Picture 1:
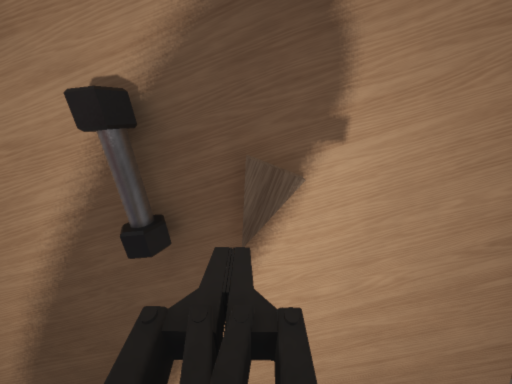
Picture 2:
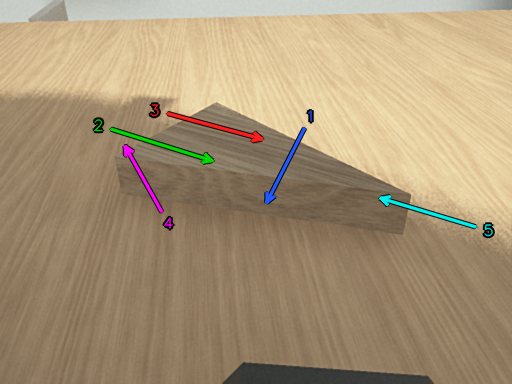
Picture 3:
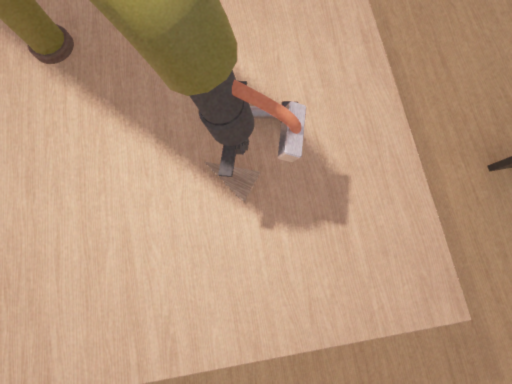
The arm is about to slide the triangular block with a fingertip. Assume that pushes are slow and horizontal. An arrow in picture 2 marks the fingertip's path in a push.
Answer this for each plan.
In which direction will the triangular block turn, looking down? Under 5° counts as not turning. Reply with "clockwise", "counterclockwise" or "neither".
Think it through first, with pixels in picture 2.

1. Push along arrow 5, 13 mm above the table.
Center of mass: [238, 163]
Path: [475, 226] to [380, 198]
The line of the push goes through the center of mass.
That leaves almost no lever to turn it.
Answer: neither
